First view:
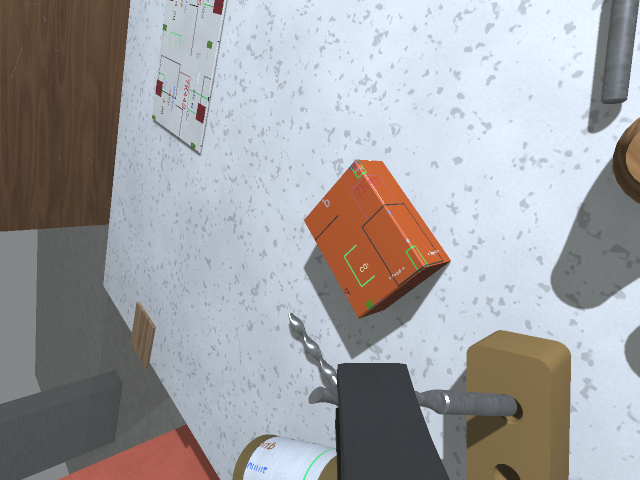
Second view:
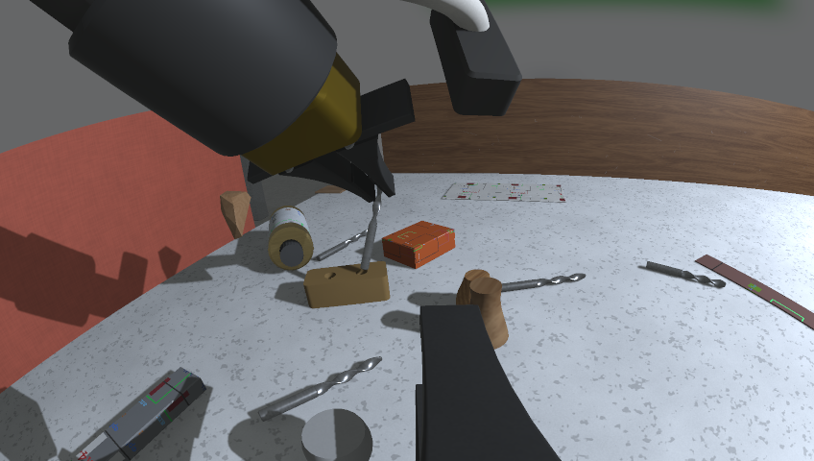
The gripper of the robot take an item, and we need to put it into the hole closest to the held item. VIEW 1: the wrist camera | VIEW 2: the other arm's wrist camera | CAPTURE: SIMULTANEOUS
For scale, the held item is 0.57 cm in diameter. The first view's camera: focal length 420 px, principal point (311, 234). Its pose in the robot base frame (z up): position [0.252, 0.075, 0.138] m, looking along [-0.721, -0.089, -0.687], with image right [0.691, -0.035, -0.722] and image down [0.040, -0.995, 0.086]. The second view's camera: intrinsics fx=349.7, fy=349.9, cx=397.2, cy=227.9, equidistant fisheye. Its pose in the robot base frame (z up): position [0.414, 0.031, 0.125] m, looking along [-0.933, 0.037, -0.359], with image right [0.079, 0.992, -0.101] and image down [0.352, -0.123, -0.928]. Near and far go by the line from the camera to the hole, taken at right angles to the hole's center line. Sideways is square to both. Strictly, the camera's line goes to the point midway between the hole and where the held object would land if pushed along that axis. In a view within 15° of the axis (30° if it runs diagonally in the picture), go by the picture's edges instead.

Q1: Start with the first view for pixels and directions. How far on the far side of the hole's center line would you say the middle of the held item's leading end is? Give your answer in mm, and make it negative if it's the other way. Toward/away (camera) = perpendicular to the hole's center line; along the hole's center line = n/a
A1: -2.6
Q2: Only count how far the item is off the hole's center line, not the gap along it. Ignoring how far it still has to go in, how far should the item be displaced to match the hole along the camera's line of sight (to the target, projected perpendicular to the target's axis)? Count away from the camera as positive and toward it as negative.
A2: +2.6 mm
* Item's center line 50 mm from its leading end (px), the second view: (379, 194)
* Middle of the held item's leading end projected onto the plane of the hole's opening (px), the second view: (364, 272)
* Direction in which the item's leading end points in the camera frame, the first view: [0.81, 0.25, 0.53]
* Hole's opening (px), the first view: (507, 408)
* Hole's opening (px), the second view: (361, 271)
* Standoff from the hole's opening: 2.4 mm
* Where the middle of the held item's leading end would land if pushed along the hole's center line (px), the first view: (511, 402)
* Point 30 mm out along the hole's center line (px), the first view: (457, 455)
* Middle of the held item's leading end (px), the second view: (364, 268)
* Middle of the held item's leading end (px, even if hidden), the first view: (508, 405)
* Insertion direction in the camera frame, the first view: [0.72, -0.09, 0.69]
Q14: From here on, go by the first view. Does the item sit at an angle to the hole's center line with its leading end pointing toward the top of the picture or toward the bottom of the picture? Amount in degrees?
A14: Down, 20.0°
